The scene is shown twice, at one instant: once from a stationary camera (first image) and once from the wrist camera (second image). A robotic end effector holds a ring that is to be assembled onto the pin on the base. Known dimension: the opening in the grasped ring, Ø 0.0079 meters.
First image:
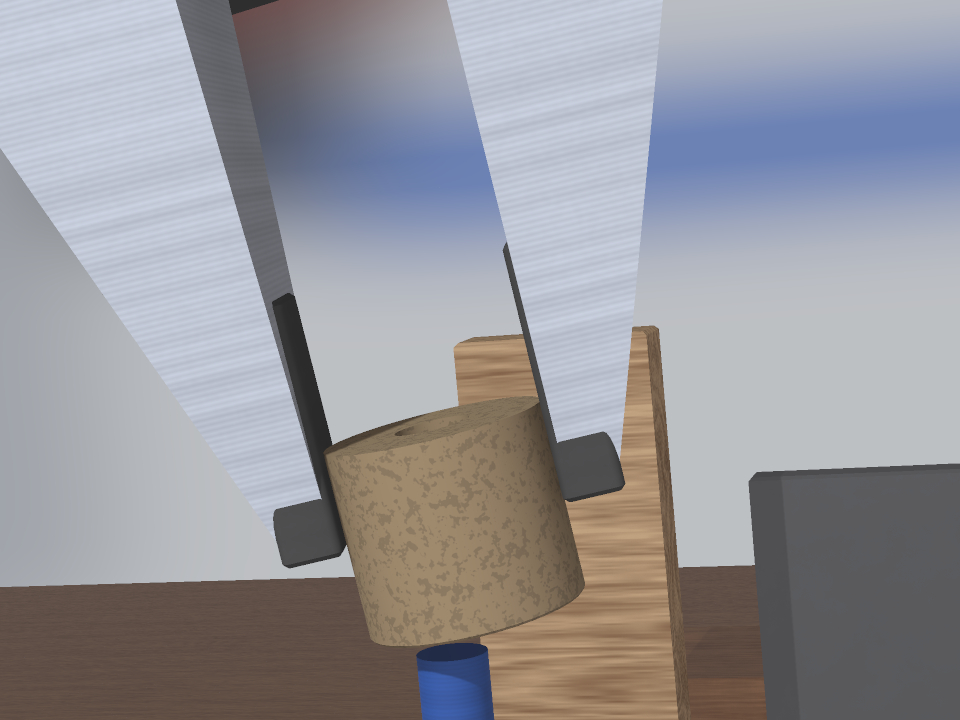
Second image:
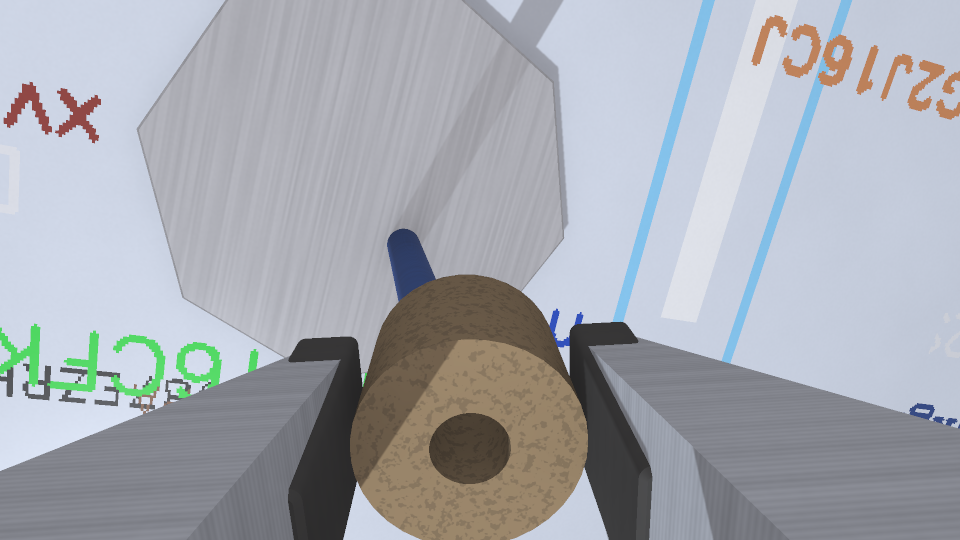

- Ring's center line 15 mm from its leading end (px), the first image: (443, 473)
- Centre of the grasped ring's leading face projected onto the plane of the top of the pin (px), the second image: (460, 347)
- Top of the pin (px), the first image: (452, 652)
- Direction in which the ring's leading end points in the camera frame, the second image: [-0.05, -0.30, 0.95]
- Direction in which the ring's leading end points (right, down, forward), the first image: [0.24, 0.97, 0.10]

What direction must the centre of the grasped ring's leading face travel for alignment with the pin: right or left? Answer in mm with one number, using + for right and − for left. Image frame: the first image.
-3

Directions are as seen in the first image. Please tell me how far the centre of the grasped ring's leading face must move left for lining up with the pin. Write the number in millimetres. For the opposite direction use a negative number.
3

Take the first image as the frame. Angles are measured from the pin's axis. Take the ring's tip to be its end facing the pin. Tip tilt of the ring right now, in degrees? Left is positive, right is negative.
-9°

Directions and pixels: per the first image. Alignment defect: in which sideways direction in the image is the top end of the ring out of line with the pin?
Left

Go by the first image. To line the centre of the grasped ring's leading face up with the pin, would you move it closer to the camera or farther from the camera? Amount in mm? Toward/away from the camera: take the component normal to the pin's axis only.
1 mm closer

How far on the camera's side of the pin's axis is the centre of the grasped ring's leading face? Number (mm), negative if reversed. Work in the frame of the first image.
-1
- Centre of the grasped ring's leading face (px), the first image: (478, 611)
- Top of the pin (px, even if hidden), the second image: (438, 356)
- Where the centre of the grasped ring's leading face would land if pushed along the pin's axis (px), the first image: (481, 647)
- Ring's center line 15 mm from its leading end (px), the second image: (468, 421)
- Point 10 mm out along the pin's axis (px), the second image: (449, 390)
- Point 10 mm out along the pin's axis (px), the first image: (443, 557)
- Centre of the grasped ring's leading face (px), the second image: (465, 359)
